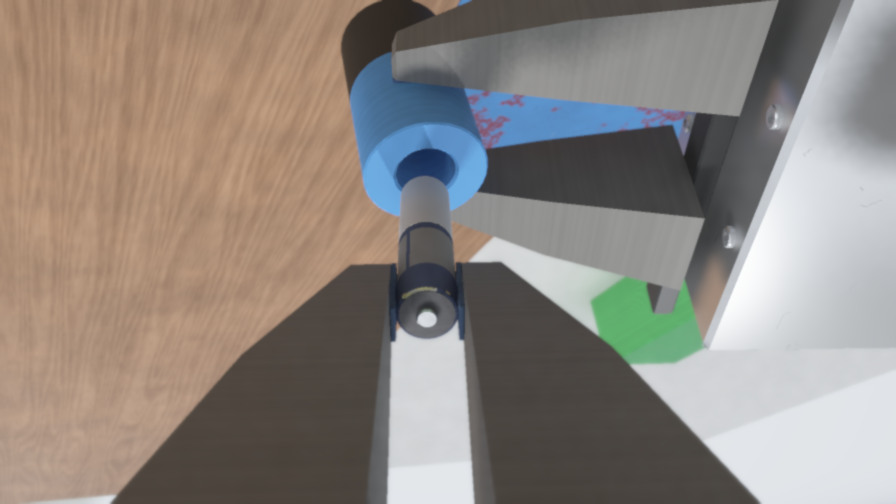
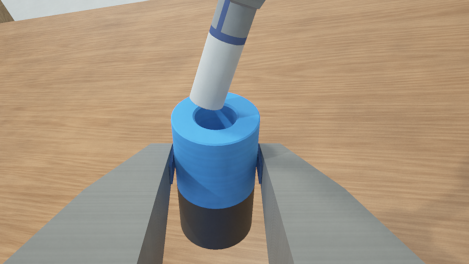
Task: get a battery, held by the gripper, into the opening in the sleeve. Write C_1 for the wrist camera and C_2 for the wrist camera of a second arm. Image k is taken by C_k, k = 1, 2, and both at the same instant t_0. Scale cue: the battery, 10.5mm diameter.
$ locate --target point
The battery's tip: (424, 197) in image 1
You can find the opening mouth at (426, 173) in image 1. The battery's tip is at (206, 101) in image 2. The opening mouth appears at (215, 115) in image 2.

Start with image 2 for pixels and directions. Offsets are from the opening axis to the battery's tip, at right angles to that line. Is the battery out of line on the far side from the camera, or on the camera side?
On the far side from the camera, 1.2 mm.

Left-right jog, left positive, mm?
-2.9 mm

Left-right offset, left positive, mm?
2.9 mm

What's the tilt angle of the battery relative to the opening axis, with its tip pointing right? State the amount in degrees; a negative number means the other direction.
-17

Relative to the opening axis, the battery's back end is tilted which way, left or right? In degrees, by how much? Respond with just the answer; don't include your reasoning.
Right, 17°

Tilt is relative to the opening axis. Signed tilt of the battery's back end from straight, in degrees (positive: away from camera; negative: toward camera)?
+8°

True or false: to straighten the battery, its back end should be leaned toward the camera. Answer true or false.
true
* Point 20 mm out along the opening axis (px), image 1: (443, 239)
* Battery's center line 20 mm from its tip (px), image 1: (425, 243)
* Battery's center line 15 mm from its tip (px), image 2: (220, 56)
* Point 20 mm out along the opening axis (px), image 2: (215, 57)
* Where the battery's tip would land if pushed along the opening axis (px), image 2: (206, 113)
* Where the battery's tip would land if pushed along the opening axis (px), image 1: (421, 184)
